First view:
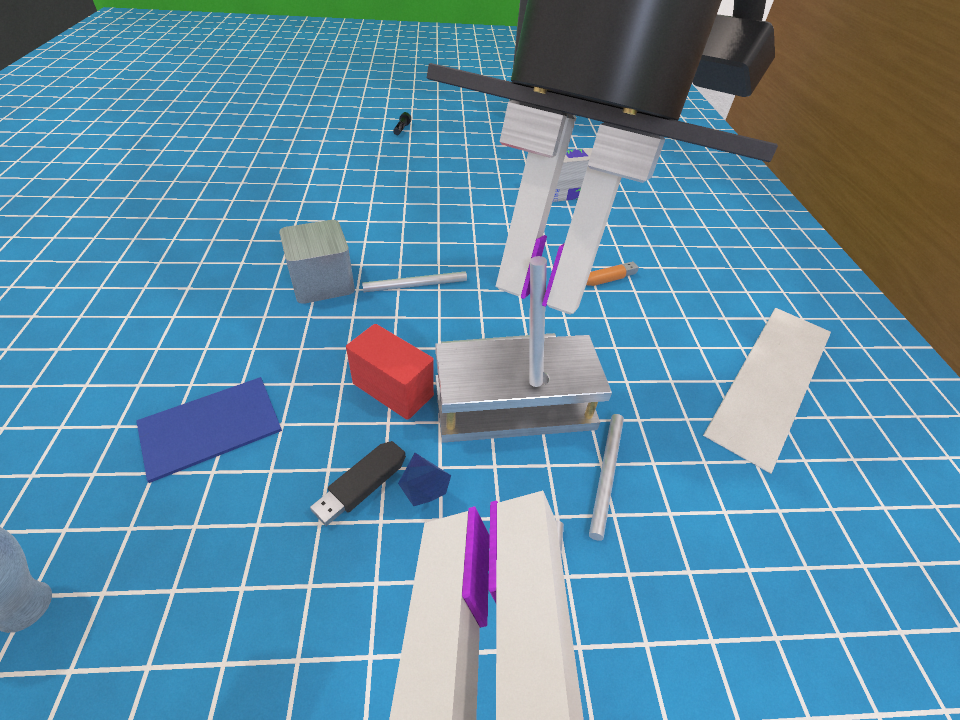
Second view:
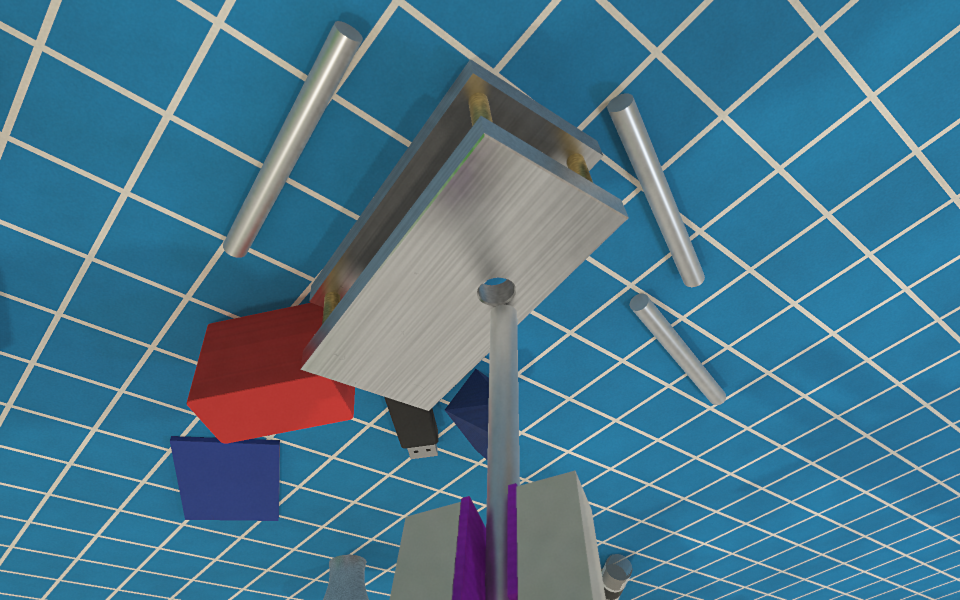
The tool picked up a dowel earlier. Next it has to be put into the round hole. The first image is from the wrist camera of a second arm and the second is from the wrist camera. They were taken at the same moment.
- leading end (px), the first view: [536, 381]
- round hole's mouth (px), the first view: [540, 377]
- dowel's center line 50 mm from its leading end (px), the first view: [537, 309]
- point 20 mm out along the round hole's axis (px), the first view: [545, 352]
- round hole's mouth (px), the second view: [496, 292]
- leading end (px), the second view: [503, 313]
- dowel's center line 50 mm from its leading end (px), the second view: [503, 487]
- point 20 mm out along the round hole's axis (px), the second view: [505, 349]
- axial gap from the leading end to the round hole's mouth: 2.6 mm
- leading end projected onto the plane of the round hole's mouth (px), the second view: [502, 306]
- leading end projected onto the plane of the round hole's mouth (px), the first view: [535, 384]
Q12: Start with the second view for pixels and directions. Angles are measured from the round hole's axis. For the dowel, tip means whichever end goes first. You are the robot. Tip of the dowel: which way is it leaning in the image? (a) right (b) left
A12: a
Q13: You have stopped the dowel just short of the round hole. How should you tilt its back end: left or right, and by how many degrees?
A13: Right, 7°
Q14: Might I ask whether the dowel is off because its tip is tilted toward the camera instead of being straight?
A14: Yes
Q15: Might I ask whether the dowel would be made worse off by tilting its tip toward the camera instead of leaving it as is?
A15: Yes
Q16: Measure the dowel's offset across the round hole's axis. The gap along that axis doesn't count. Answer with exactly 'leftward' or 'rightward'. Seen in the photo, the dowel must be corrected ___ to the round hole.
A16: leftward
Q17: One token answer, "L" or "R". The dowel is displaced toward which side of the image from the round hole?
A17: R
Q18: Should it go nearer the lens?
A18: Yes
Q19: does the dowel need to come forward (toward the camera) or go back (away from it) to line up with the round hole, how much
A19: forward, 5.9 mm
